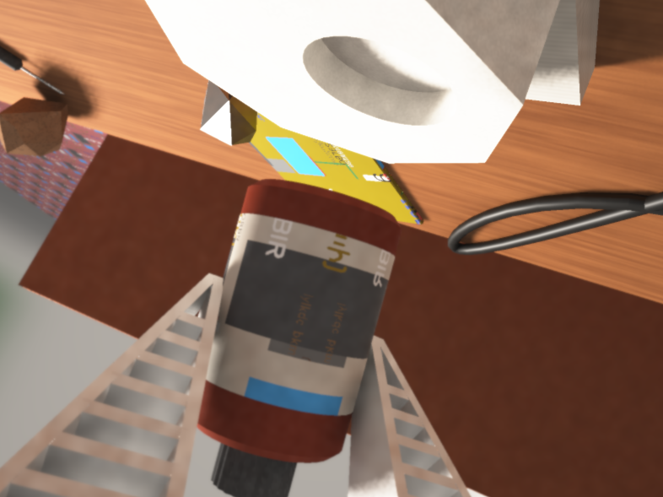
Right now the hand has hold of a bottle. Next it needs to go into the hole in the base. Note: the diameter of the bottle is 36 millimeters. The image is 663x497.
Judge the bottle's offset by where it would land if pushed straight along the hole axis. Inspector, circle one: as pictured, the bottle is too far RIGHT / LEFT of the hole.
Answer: Left

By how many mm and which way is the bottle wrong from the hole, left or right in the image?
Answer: 1.7 mm left

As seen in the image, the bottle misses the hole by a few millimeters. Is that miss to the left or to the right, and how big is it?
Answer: To the left, 1.7 mm

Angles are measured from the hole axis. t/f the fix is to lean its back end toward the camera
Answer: true

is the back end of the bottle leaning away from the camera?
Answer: yes

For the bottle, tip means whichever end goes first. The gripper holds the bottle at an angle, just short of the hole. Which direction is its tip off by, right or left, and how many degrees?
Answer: Left, 5 degrees

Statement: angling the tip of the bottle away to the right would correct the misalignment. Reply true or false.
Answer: true

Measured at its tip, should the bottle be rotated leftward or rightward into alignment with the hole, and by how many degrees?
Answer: Rightward, 5°

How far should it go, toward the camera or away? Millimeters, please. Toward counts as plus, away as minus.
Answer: -1.3 mm

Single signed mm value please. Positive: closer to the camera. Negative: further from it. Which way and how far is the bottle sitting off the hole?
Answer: 1.3
